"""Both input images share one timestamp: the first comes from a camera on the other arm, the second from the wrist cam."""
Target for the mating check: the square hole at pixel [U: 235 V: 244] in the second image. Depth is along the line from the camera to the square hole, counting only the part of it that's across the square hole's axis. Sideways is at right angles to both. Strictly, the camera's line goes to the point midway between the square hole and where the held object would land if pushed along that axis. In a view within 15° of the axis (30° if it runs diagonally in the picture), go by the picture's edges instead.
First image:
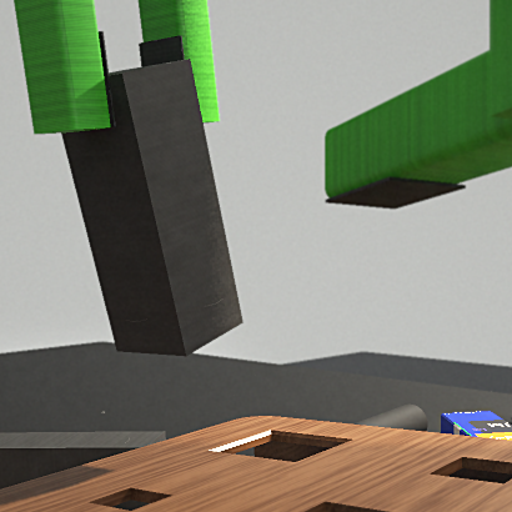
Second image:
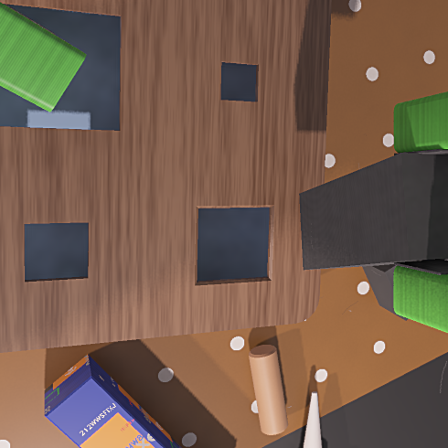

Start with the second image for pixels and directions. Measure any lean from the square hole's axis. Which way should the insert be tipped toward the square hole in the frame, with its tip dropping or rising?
rising
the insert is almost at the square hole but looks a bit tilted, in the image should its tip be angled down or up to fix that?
its tip should be angled up.
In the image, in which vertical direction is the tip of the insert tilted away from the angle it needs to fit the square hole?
Down
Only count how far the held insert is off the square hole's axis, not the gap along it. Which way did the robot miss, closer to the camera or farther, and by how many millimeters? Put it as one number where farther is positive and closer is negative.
+19.5 mm
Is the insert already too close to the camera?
No
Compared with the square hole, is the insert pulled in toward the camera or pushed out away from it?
Pushed out
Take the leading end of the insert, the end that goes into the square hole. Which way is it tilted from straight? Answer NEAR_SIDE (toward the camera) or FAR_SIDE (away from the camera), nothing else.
FAR_SIDE
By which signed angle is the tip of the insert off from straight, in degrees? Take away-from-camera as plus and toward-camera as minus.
+7.4°
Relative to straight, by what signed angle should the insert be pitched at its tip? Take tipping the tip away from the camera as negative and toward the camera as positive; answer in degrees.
+7.4°
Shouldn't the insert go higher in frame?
No
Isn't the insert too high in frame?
Yes
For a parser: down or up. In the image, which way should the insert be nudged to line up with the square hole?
down
